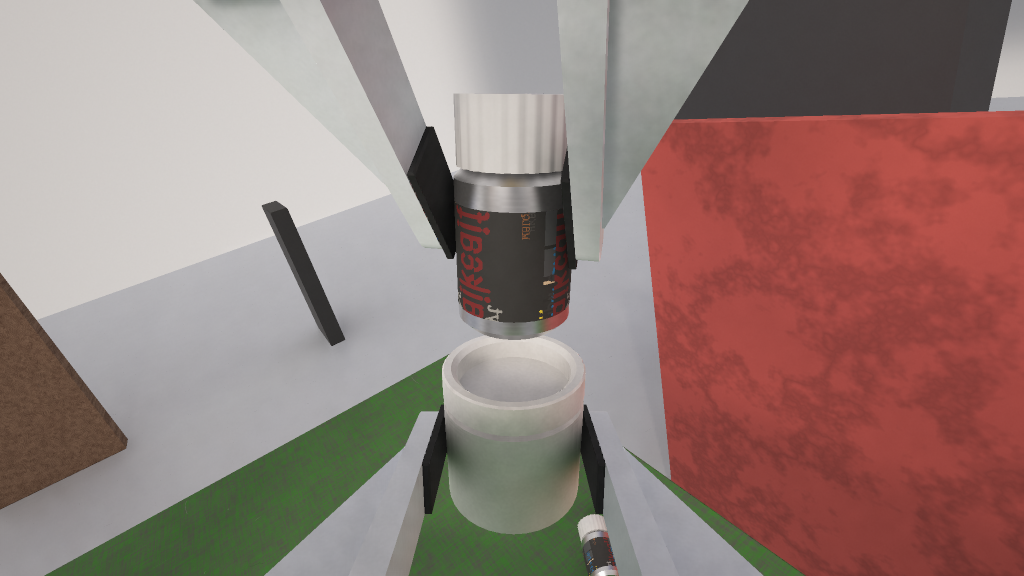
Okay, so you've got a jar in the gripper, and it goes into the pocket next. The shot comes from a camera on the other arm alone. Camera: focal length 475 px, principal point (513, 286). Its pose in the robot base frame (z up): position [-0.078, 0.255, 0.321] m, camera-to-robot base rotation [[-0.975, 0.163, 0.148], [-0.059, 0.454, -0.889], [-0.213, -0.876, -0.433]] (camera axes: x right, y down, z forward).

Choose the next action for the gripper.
It's lined up and straight, so push it straight in.

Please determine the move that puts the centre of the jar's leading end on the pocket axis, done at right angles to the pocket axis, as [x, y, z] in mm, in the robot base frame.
[0.0, 0.0, 0.0]

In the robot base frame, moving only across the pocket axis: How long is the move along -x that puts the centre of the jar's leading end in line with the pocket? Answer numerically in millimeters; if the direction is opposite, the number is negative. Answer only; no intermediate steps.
0

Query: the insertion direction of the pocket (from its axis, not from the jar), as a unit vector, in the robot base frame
[0.21, 0.08, -0.97]

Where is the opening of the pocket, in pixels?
(513, 364)

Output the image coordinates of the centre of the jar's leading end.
(513, 318)

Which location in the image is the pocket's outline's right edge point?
(570, 364)

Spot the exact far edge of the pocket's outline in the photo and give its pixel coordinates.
(513, 337)

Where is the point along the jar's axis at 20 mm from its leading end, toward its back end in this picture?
(514, 224)

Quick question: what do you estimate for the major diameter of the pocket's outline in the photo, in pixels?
115

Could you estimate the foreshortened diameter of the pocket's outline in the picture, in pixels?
61

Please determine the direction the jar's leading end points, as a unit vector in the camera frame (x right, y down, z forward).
[-0.01, 0.93, 0.38]

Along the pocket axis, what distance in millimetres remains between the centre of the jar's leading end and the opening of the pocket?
11 mm

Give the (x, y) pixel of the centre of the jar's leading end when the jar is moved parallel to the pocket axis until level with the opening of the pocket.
(513, 364)
